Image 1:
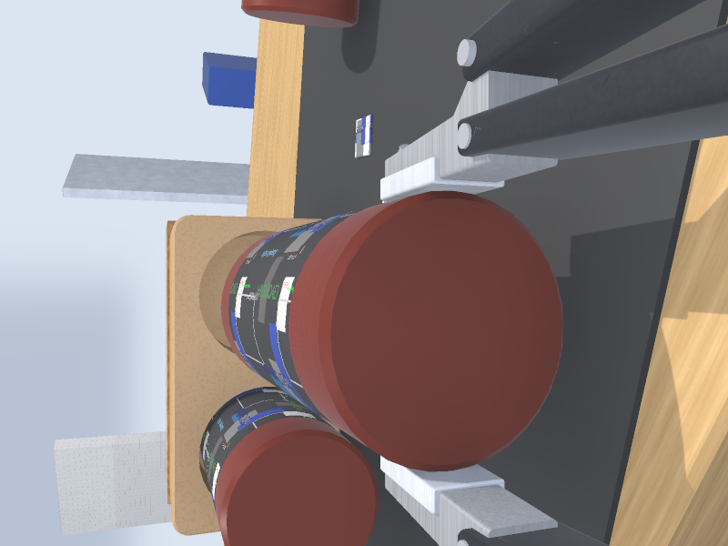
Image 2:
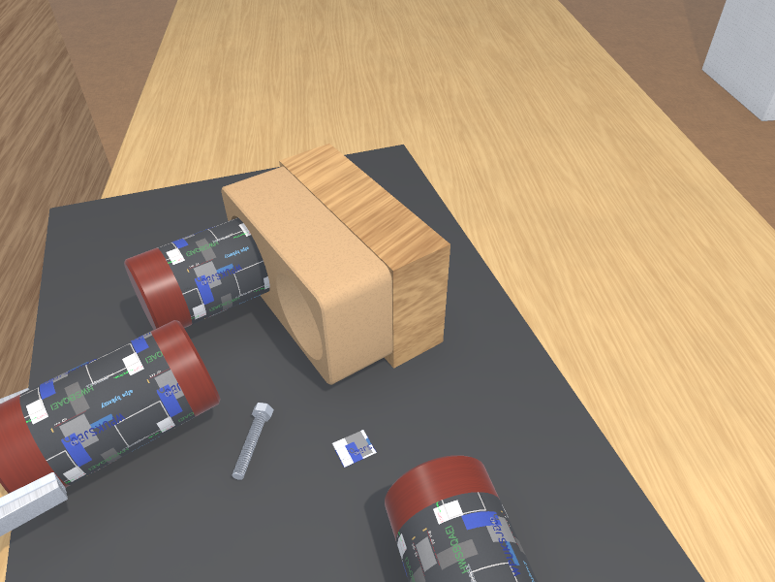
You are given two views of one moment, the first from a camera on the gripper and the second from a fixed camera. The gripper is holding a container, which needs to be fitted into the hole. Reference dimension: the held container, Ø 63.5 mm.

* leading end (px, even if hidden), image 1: [298, 306]
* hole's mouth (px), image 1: [266, 295]
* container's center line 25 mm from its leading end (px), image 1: [316, 309]
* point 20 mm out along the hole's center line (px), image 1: [272, 296]
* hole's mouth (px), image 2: [298, 317]
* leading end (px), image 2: [199, 360]
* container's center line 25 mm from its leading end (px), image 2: [164, 378]
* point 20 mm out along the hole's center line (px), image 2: [273, 328]
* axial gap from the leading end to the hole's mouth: 74.0 mm
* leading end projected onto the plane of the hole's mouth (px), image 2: [297, 315]
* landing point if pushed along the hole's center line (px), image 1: [267, 299]
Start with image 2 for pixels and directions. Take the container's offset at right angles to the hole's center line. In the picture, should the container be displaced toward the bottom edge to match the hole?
Yes
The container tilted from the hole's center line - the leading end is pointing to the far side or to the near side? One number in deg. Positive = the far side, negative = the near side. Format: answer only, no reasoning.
-3
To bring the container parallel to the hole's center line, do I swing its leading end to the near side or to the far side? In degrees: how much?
3° to the far side
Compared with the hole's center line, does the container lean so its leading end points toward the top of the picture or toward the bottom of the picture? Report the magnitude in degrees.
3° up
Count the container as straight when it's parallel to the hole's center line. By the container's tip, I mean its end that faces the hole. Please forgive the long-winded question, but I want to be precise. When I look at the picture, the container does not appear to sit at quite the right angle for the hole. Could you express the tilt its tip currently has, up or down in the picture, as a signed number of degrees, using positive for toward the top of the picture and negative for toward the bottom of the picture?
+3°
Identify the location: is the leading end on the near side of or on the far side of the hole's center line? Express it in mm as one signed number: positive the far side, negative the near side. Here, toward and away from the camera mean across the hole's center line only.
2.1
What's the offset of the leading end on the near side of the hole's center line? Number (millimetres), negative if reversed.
-2.1
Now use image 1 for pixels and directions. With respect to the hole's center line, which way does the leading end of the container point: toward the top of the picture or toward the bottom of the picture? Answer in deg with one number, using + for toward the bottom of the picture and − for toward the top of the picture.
0
